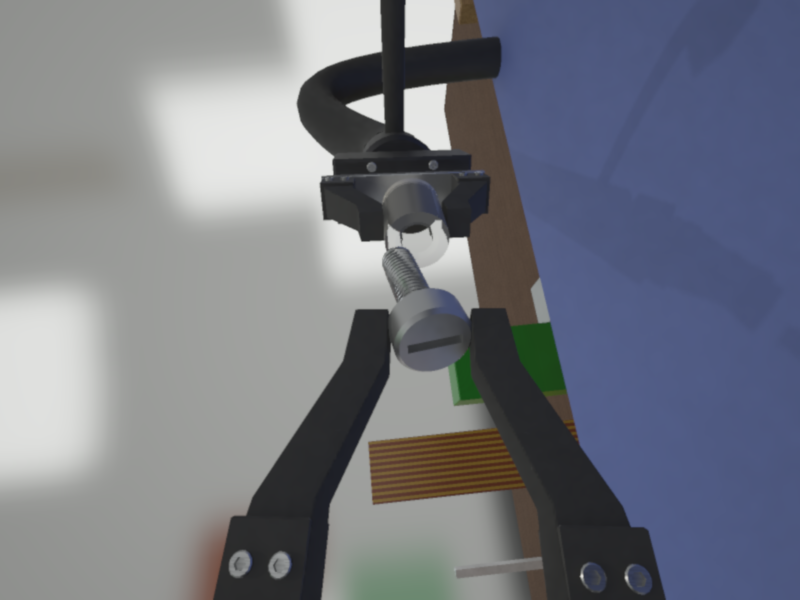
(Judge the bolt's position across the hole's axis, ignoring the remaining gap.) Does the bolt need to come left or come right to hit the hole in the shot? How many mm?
Right, 8.6 mm
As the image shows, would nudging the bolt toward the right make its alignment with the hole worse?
No
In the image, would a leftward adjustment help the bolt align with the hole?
No
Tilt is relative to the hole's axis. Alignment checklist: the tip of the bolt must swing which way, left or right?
right
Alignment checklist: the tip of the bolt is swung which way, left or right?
left
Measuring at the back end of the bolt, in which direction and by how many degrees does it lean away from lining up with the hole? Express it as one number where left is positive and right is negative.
-10°
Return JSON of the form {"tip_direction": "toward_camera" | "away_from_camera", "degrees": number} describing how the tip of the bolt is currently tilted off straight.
{"tip_direction": "away_from_camera", "degrees": 3}
